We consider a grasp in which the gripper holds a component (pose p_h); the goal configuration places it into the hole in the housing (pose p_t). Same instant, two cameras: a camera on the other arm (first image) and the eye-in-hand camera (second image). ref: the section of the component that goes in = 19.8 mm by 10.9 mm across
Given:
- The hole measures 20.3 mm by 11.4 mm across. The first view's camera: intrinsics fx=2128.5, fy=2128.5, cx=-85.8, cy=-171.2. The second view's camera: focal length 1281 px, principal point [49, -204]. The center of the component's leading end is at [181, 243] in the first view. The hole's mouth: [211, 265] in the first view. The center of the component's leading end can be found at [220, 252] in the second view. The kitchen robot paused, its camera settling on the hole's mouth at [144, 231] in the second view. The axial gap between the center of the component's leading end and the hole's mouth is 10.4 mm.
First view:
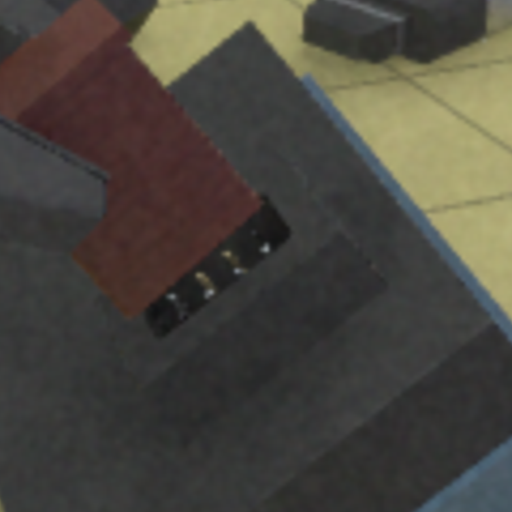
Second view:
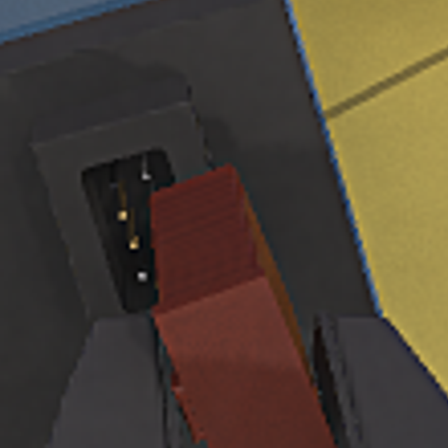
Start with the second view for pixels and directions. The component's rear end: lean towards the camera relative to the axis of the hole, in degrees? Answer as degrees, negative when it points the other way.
0
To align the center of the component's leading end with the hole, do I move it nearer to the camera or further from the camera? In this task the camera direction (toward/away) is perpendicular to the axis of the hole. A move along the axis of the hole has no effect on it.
Further
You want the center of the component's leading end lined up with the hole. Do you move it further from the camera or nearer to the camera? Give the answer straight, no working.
Further
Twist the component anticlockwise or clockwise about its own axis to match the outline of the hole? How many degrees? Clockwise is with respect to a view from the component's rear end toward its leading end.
5° clockwise
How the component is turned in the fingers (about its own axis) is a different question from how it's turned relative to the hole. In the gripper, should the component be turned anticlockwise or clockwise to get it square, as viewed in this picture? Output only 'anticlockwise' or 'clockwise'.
clockwise
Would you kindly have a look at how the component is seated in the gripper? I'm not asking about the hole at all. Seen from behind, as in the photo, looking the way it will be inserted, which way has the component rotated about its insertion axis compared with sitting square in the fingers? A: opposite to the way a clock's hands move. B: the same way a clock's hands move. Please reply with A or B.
A
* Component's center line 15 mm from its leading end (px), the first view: [103, 154]
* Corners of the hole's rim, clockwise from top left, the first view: [132, 293], [263, 190], [294, 235], [157, 343]
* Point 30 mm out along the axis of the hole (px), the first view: [61, 93]
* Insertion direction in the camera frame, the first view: [0.61, 0.72, 0.33]
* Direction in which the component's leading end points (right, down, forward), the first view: [0.61, 0.72, 0.33]
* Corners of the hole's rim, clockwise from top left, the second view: [77, 170], [164, 145], [210, 292], [124, 316]
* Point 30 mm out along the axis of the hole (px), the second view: [156, 366]
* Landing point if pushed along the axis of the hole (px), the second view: [212, 213]
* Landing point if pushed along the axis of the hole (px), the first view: [233, 303]
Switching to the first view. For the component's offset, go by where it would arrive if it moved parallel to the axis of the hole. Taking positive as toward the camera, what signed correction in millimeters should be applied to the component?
-8.8 mm
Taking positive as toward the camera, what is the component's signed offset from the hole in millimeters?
+8.8 mm
